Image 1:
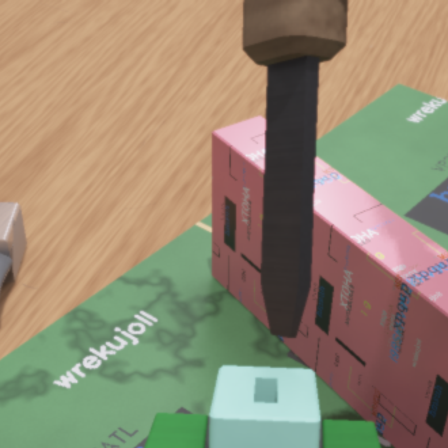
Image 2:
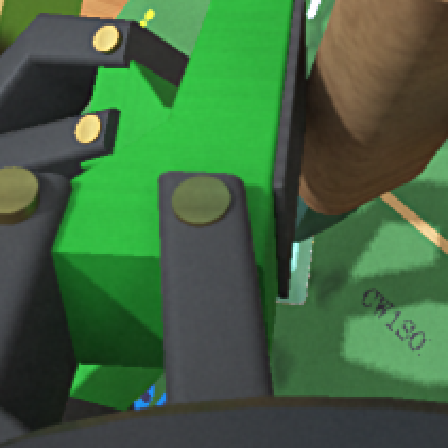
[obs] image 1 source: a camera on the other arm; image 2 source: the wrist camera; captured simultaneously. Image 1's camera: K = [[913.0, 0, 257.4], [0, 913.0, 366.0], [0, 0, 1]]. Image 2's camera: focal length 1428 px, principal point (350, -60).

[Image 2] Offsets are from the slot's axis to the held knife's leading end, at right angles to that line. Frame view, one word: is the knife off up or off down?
down

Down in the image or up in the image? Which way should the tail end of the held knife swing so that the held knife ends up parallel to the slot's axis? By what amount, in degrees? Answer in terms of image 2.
1° up

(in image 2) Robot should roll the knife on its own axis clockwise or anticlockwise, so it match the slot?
clockwise

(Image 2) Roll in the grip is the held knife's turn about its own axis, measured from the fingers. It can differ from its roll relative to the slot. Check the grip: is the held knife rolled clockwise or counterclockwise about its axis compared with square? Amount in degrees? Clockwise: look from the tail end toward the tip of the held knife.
30° counterclockwise

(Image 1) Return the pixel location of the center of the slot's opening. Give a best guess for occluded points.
(266, 389)

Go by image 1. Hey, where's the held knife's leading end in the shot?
(283, 336)

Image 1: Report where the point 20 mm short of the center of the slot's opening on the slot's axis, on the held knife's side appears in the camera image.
(271, 249)

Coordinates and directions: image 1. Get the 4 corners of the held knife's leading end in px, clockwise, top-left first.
(270, 334), (276, 334), (296, 338), (289, 338)

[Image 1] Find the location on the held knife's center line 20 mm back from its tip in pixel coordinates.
(287, 204)

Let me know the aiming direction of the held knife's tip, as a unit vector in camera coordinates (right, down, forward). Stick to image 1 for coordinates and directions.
[-0.03, 0.99, 0.14]

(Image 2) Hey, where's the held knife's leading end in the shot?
(312, 231)

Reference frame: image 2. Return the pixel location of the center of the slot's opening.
(225, 212)

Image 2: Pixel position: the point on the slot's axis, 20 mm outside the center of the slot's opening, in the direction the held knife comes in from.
(210, 176)

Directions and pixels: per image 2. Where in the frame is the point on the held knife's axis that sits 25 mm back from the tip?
(336, 188)

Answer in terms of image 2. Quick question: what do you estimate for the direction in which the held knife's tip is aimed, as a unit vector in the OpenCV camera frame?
[-0.14, 0.39, 0.91]

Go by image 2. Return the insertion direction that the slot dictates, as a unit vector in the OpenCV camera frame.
[0.02, 0.41, 0.91]

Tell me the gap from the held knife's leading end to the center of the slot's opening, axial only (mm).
4.4

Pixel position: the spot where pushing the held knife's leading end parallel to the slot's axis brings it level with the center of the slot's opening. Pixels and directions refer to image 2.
(314, 238)

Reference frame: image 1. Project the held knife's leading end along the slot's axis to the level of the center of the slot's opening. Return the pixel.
(282, 363)

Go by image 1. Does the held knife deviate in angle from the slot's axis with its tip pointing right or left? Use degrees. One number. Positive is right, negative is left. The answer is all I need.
1
